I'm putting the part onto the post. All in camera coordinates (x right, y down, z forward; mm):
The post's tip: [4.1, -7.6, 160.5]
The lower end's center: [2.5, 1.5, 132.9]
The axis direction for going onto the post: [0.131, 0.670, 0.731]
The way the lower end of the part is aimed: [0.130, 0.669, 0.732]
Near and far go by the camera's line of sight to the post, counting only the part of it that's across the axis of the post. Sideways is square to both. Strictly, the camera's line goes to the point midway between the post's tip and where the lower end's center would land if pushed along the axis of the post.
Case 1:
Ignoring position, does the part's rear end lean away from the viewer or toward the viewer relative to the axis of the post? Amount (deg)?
0°
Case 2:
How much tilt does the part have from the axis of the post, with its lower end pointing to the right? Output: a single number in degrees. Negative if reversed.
0
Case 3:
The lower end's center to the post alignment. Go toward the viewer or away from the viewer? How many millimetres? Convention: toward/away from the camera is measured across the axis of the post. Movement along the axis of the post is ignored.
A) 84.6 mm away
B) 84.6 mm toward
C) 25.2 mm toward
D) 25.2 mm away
D
